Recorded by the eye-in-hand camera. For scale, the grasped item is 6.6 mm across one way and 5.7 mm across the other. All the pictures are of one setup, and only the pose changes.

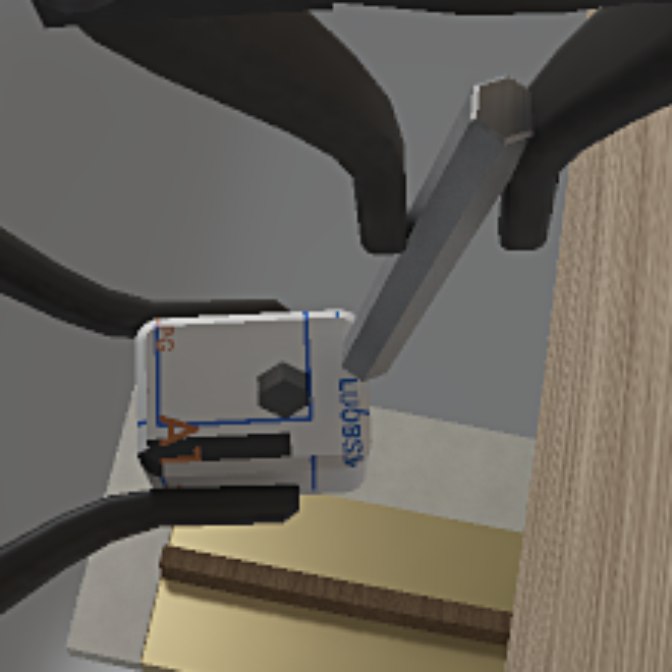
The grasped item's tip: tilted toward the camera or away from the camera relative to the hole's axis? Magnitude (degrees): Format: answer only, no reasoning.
0°
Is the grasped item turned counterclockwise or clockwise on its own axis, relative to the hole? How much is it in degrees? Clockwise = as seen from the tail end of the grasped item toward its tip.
9° clockwise
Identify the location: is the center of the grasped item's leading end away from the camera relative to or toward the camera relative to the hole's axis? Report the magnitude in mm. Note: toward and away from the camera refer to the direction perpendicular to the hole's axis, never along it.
4.3 mm away
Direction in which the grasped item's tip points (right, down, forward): [-0.20, 0.26, 0.94]

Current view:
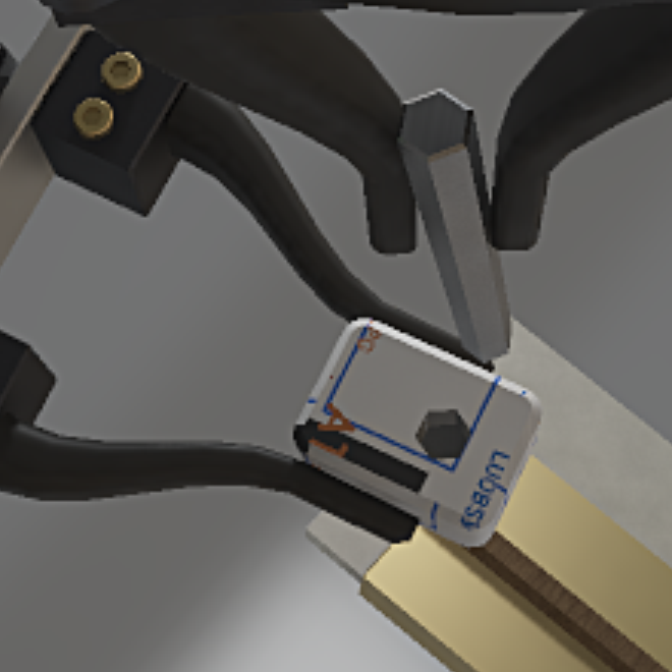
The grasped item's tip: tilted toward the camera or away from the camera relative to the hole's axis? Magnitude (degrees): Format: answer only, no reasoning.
3° away
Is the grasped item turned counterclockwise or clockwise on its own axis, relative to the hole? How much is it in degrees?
16° counterclockwise
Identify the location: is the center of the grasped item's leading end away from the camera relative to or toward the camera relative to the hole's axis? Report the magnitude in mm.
9.7 mm away
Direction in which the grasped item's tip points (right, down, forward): [0.12, 0.20, 0.97]

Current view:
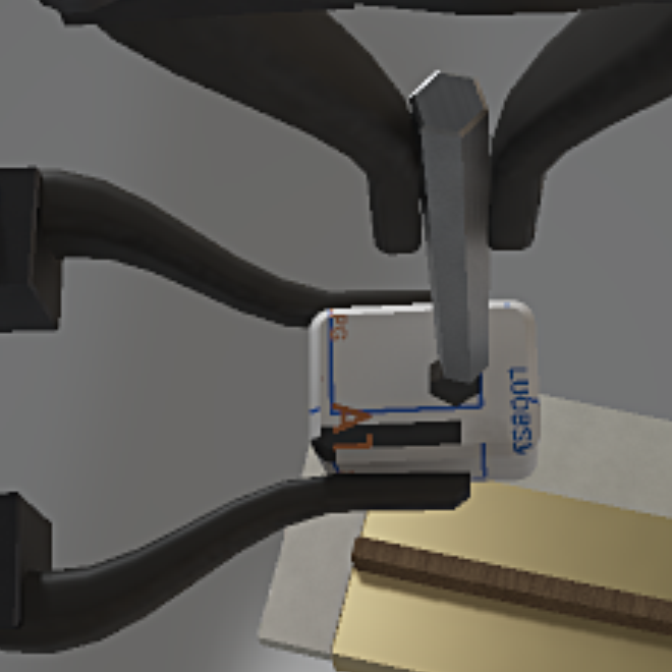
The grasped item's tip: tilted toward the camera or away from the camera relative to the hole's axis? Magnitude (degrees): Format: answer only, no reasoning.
1° toward
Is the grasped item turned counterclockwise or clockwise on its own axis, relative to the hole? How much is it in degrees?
14° counterclockwise
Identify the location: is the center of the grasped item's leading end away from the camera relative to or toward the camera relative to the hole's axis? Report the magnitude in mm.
1.6 mm away
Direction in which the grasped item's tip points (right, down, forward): [0.05, 0.27, 0.96]

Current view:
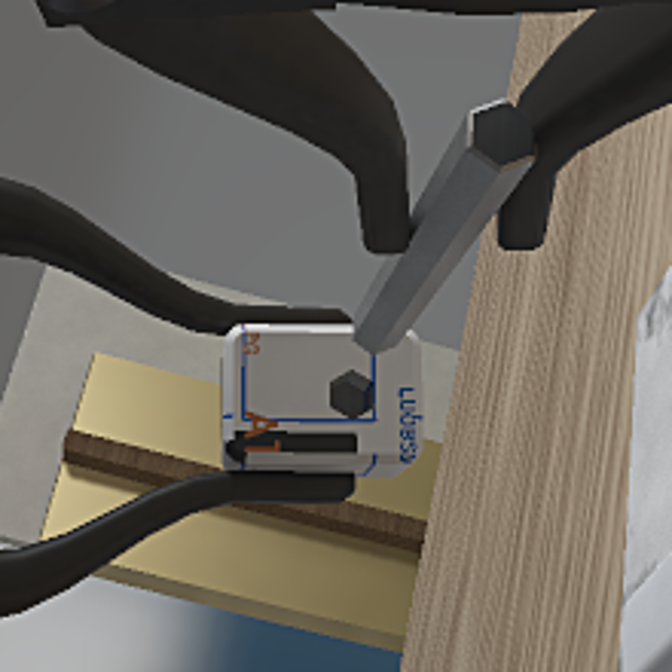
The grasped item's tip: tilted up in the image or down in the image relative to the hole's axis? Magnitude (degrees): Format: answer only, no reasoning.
0°
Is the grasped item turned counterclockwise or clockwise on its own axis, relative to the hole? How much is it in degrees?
6° clockwise
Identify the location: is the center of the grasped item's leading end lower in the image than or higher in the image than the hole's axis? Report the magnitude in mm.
2.4 mm higher
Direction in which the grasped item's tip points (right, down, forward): [-0.18, 0.17, 0.97]

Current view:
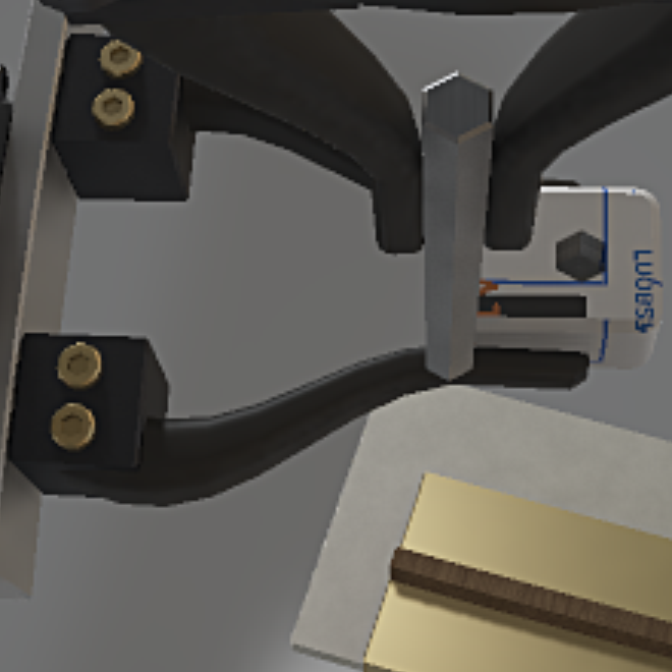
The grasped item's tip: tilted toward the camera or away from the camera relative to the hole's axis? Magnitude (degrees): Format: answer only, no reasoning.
1° away
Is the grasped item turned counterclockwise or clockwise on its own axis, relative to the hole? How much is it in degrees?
2° counterclockwise
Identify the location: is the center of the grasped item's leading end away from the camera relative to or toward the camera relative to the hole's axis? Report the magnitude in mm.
14.4 mm toward
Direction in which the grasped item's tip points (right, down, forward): [0.01, 0.25, 0.97]

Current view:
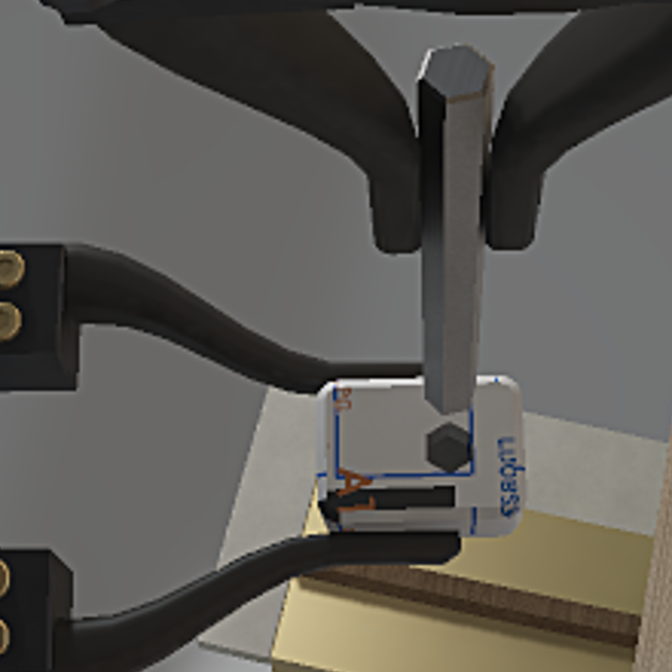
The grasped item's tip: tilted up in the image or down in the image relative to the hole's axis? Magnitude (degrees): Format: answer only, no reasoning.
7° down
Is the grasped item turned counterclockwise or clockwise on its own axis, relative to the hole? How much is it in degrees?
18° clockwise
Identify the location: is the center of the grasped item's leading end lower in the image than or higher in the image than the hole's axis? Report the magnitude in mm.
1.5 mm higher
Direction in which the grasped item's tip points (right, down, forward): [0.02, 0.37, 0.93]

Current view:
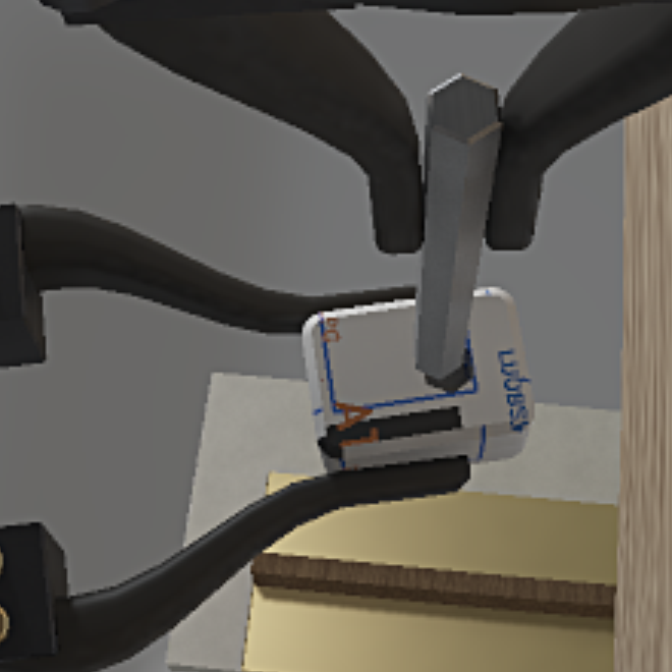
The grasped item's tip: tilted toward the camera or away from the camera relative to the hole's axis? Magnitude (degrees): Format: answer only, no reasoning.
0°
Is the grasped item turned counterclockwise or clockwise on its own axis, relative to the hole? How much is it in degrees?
4° clockwise
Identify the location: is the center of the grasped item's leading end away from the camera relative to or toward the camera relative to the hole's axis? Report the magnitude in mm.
1.6 mm toward
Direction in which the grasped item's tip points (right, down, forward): [-0.02, 0.25, 0.97]

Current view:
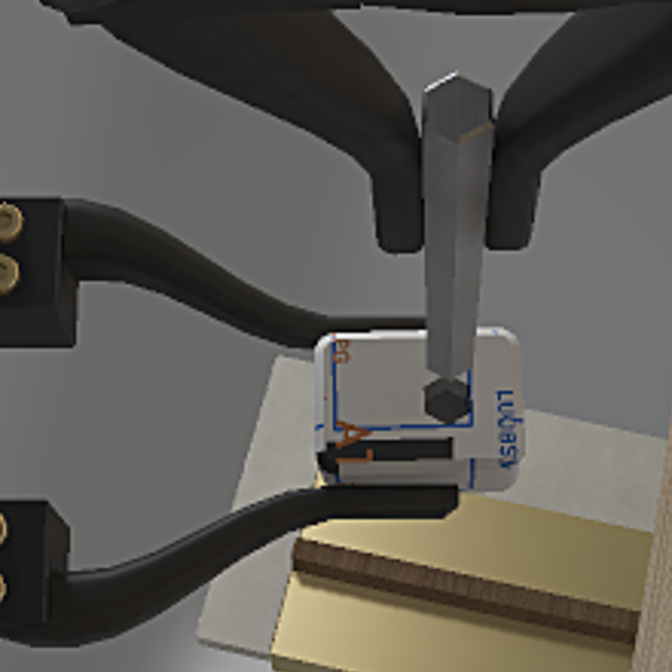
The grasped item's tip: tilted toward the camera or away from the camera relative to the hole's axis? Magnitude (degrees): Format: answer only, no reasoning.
0°
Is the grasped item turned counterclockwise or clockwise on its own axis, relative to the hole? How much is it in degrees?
0°
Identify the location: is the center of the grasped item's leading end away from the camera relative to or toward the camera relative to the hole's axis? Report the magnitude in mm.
0.0 mm
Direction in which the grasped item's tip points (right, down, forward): [0.01, 0.25, 0.97]
